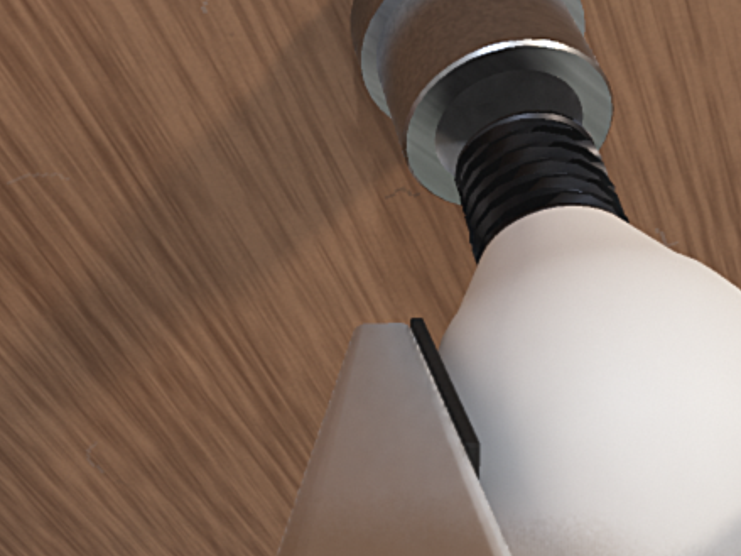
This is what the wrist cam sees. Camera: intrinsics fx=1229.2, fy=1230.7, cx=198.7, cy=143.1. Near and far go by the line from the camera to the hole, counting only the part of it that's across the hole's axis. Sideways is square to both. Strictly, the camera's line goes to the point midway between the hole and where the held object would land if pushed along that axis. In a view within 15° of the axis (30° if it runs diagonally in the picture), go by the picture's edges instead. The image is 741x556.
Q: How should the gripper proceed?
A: Swing the grasped workpiece's tail end 4° right, pivoting on its leading end. Then slide it straight in.
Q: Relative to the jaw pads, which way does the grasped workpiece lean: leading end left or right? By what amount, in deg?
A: 0°
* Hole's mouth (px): (508, 130)
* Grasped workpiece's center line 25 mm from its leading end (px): (576, 320)
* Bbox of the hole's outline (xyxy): [435, 69, 582, 187]
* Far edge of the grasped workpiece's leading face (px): (543, 206)
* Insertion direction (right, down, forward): [-0.07, -0.62, 0.78]
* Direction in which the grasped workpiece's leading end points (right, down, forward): [-0.01, -0.63, 0.78]
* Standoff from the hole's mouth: 6.6 mm
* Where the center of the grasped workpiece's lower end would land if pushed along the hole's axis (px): (509, 128)
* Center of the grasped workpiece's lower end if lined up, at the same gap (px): (523, 165)
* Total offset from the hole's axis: 0.4 mm
